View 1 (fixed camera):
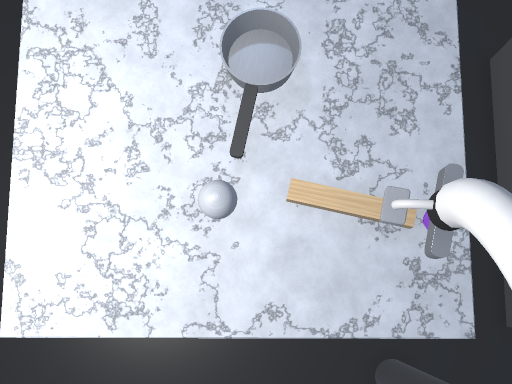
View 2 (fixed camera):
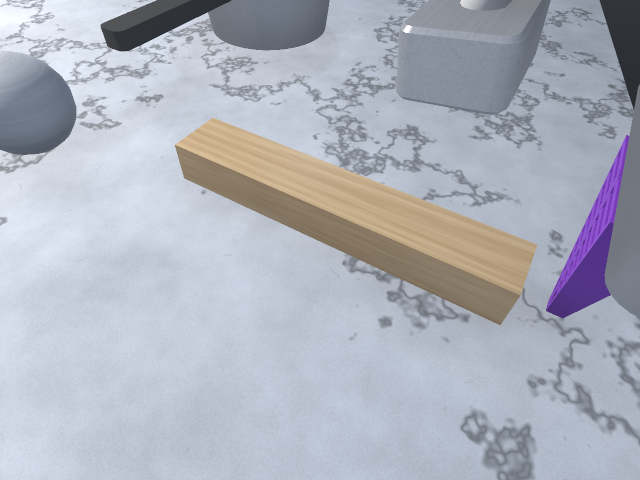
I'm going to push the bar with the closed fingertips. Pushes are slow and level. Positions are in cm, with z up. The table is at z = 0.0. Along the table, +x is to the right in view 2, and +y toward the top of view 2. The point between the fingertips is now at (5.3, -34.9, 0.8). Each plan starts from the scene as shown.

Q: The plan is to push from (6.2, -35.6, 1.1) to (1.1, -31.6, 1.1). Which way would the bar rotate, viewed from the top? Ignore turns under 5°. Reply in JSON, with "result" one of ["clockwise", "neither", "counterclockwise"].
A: {"result": "neither"}

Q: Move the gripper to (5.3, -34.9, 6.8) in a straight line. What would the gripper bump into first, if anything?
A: Nothing

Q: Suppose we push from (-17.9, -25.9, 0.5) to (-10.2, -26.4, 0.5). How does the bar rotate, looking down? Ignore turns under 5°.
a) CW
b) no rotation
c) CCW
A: a

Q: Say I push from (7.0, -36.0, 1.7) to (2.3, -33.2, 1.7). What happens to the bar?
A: It slides along with almost no turn.

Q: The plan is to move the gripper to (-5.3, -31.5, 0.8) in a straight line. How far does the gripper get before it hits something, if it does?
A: About 1.5 cm

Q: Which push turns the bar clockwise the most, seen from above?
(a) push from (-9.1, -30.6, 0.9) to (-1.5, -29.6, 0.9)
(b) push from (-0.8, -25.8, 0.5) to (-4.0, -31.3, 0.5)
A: (b)
